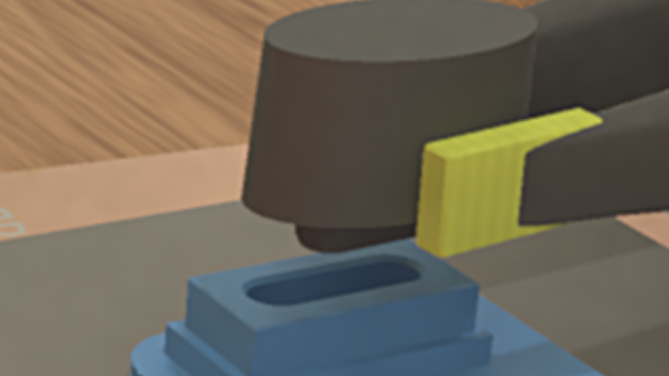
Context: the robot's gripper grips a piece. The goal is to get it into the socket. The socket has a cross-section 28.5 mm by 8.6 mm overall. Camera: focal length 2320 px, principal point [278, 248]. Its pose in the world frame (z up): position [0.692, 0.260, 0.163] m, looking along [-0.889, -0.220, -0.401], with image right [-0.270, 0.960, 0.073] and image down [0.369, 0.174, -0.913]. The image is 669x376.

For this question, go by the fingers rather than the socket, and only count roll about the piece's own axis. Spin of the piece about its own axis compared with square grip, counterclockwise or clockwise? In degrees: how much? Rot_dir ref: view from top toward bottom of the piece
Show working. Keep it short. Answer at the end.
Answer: Across its bottom, its midline runs from [304, 247] to [448, 216]
Square in the fingers, that would run from [304, 247] to [448, 216]
So it's rolled about 0°
So: 0°
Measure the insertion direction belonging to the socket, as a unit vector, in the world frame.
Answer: [0.00, 0.00, -1.00]
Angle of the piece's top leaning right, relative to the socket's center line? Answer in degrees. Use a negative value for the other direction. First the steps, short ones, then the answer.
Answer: Bottom at [378, 231]
30 mm back along its center line: [404, 29]
If it were straight, that would be at [398, 28]
The difference has a component of 5.7 px right
At about 7.39 px/mm, that's 5.7 / 7.39 = 0.8 mm
Its top leans asin(0.8 / 30) = 2° that way, so its bottom points left
So: 2
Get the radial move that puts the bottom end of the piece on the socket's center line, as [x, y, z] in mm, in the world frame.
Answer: [-4.2, -6.4, 0.0]
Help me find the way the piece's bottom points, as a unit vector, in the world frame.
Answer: [0.01, -0.02, -1.00]
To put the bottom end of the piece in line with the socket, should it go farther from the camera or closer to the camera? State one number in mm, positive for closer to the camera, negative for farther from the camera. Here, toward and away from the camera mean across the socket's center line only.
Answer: -5.4
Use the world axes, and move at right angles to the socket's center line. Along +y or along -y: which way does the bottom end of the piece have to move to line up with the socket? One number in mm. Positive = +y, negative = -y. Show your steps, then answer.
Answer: Move right ≈ -5.5 mm, along [-0.20, 0.98, 0.00]
Move farther from the camera ≈ 5.4 mm, along [-0.98, -0.20, 0.00]
y: -5.5 × 0.98 + 5.4 × -0.2 = -6.5 mm
So: -6.5
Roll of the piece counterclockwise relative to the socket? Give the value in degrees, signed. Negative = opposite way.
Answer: 5
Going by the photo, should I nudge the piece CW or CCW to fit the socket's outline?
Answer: Nudge it 5° CW.
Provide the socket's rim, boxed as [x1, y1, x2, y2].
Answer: [248, 256, 419, 303]
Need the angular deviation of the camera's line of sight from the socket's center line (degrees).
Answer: 66°
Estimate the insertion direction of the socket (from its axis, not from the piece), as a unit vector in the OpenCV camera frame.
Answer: [-0.07, 0.91, 0.40]
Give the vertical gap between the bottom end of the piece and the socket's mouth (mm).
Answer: 10.4 mm
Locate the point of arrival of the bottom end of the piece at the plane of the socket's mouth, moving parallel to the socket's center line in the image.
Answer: [371, 298]
